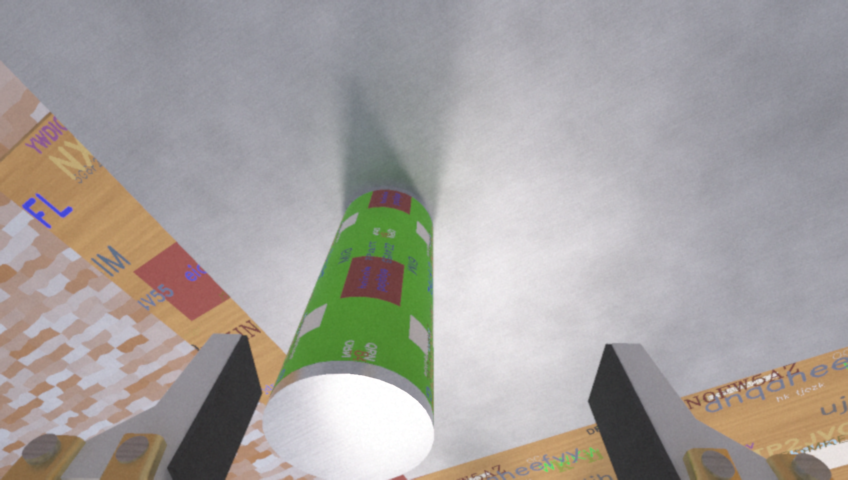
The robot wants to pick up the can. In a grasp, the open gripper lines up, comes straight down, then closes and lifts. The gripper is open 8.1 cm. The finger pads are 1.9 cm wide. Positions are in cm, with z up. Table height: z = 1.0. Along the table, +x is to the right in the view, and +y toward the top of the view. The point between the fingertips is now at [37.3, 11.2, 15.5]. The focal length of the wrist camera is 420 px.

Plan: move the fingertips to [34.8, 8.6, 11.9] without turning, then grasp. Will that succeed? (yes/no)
yes
